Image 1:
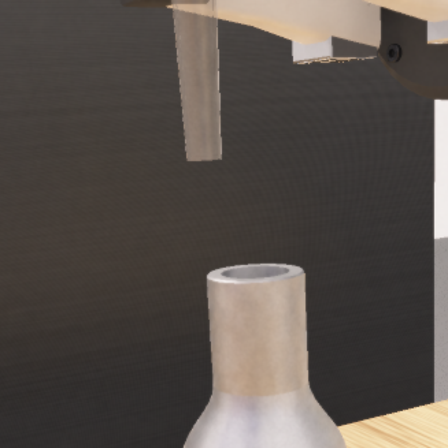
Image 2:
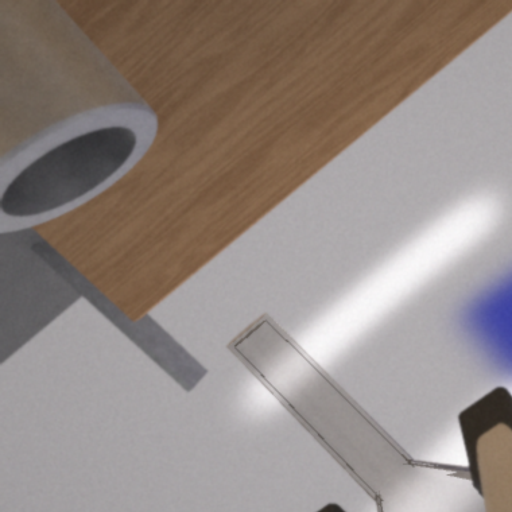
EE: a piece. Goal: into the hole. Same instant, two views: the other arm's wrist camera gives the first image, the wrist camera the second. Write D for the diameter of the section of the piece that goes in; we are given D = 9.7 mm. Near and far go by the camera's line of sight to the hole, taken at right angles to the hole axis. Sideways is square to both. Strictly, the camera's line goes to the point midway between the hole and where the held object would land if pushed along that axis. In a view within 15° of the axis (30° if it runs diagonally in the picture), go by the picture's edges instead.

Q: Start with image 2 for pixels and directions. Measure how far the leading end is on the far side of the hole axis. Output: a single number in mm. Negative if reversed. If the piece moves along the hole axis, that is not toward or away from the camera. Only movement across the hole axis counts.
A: 10.4

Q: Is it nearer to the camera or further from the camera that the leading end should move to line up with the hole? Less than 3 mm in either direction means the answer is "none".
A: nearer

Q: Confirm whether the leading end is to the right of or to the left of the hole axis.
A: right

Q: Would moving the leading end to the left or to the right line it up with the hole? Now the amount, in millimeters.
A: 1.5 mm left
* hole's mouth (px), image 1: (255, 272)
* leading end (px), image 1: (204, 159)
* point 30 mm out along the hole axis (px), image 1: (248, 140)
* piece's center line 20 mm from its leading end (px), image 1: (198, 66)
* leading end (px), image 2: (246, 329)
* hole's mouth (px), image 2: (74, 172)
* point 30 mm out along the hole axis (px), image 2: (260, 359)
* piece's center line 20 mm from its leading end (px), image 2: (333, 417)
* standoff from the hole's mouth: 26.5 mm
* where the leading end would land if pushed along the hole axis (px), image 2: (106, 186)
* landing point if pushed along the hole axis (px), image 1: (211, 276)
